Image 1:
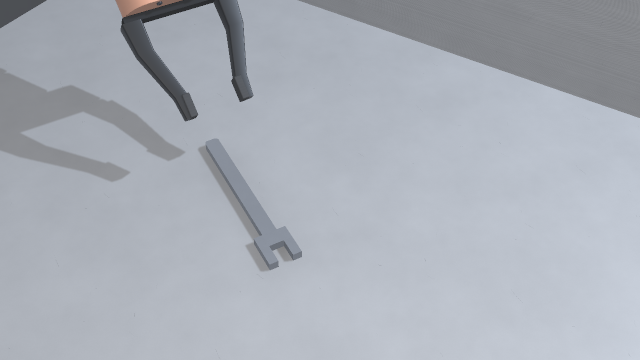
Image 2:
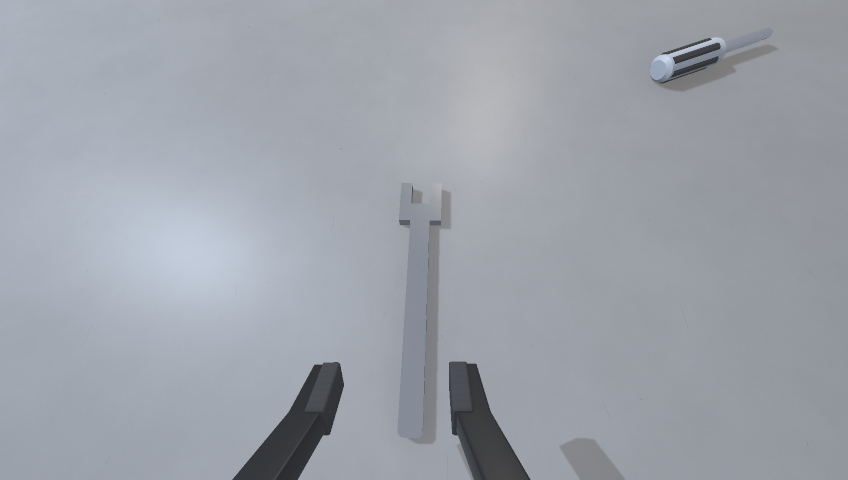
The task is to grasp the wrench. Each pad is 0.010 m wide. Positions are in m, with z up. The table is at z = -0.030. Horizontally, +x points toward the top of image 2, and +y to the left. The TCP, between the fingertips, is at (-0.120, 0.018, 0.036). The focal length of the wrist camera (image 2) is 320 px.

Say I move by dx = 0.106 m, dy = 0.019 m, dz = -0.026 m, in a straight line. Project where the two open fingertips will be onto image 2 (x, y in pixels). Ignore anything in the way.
(342, 183) and (410, 182)

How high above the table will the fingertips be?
0.039 m

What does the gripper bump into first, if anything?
Nothing
